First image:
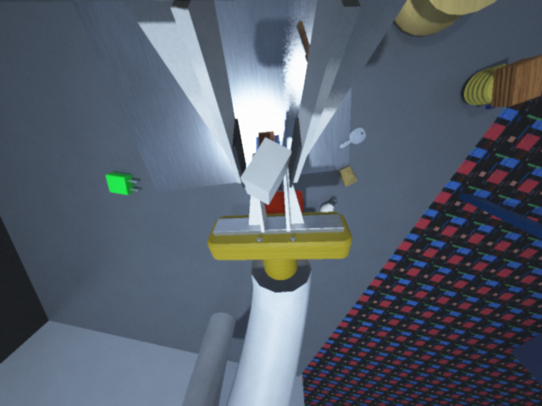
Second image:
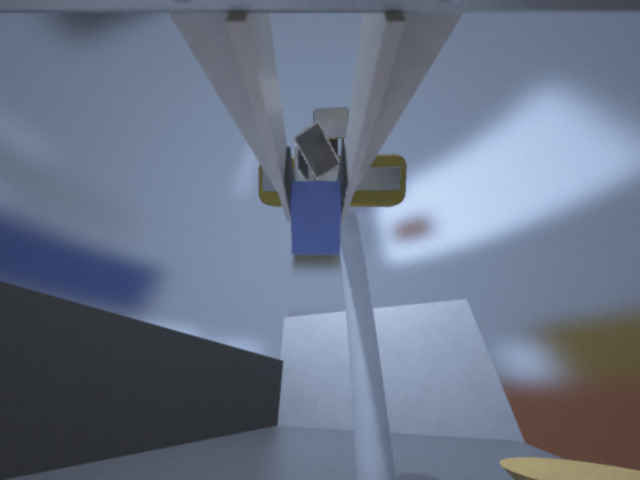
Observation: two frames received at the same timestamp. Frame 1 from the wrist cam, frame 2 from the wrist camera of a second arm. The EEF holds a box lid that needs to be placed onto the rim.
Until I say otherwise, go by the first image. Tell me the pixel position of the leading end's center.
[267, 183]
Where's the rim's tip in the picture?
[266, 143]
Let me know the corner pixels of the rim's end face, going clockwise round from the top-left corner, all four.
[257, 132], [274, 130], [274, 156], [257, 157]
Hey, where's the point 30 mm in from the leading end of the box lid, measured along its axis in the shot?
[267, 165]
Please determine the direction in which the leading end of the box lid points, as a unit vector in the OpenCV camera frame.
[0.00, 0.21, 0.98]
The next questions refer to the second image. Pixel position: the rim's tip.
[315, 211]
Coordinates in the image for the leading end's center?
[317, 151]
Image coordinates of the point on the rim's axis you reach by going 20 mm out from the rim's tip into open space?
[315, 208]
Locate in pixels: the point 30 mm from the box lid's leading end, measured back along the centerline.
[322, 156]
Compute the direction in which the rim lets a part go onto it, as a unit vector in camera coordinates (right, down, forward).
[0.00, 0.20, -0.98]
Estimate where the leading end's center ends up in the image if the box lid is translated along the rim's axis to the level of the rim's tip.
[317, 150]
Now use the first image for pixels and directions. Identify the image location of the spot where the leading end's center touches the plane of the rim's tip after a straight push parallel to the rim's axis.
[267, 184]
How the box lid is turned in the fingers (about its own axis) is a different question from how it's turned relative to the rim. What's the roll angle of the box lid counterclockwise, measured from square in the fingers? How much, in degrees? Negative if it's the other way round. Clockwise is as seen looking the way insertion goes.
-29.3
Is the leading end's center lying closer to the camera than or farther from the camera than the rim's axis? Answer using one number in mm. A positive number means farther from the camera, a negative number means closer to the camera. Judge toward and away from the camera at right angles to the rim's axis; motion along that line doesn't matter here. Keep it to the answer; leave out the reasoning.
-32.1
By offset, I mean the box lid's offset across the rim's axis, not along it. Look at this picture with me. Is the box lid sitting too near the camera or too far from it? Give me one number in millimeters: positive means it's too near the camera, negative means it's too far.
+32.1 mm
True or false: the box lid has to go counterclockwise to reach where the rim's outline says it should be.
True.
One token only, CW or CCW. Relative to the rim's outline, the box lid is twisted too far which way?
CW
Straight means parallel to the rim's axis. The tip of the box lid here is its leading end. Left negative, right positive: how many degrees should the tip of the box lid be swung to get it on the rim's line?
6.0°
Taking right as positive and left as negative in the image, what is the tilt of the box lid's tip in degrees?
-6.0°
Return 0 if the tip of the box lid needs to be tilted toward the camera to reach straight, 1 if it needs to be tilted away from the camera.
0
